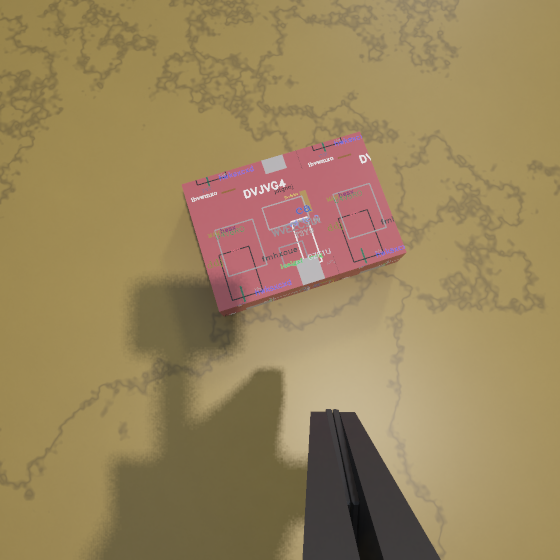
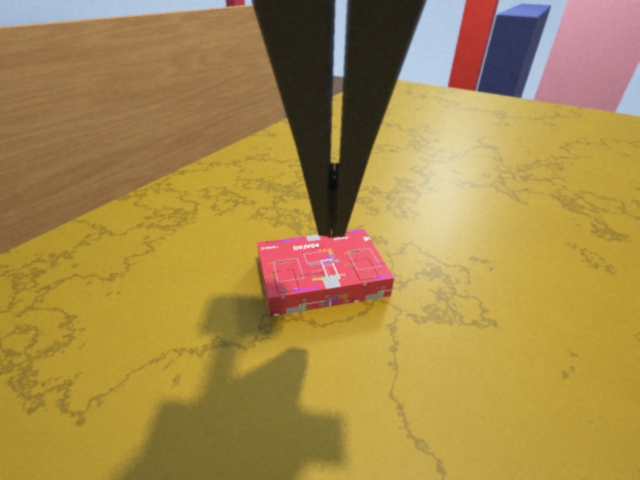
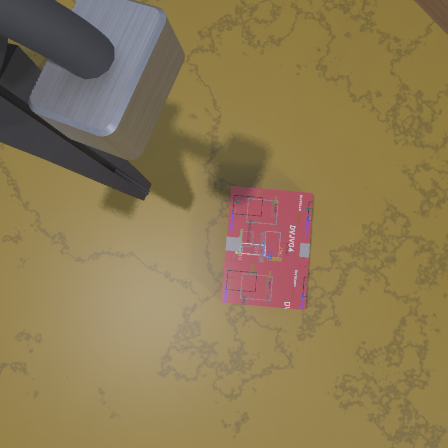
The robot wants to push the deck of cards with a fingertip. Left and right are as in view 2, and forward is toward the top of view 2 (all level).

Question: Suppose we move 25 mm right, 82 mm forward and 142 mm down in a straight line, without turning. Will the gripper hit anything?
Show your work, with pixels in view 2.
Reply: Path of the gripper's tip: [332, 225] to [352, 313]
Height above the table: 108 mm to -35 mm
After 108 mm, a finger hits the deck of cards at [341, 286].
Answer: Yes
